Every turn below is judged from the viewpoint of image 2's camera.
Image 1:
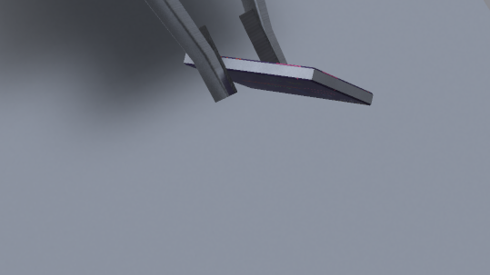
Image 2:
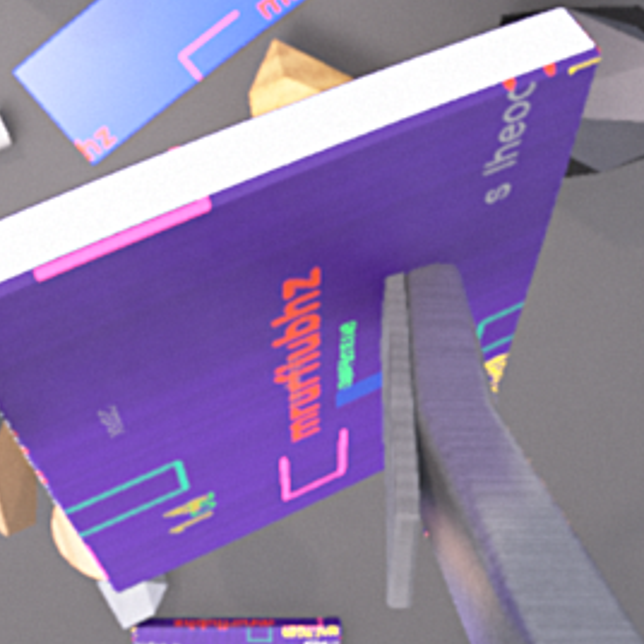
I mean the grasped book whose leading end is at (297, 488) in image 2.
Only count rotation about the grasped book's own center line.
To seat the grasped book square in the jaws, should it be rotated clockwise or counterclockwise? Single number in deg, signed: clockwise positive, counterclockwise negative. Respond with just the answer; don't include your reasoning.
28.7
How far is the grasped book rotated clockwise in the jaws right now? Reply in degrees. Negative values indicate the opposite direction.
-28.7
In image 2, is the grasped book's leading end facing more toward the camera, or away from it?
away
